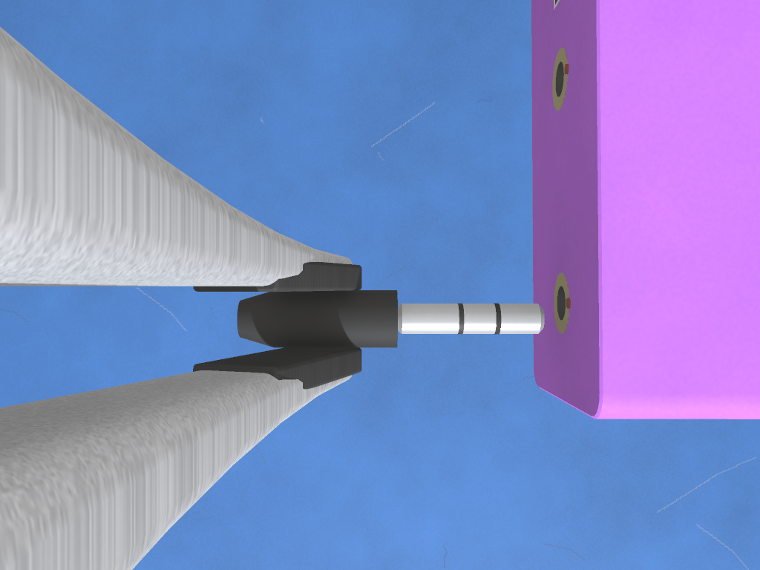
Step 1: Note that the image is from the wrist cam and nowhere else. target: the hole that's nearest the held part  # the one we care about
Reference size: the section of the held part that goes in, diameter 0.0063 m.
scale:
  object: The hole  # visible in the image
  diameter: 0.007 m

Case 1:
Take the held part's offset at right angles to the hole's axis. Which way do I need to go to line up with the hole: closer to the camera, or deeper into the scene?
Closer to the camera.

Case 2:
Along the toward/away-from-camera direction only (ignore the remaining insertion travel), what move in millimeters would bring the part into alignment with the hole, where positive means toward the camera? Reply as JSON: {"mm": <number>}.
{"mm": 1.5}

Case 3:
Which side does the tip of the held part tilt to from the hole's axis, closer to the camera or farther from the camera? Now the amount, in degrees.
1° farther
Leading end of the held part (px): (541, 318)
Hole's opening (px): (561, 303)
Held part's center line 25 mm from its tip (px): (421, 318)
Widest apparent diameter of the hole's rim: 34 px
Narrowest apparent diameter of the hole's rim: 9 px
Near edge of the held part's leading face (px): (544, 318)
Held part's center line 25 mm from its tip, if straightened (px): (421, 318)
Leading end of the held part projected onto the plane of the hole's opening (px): (559, 318)
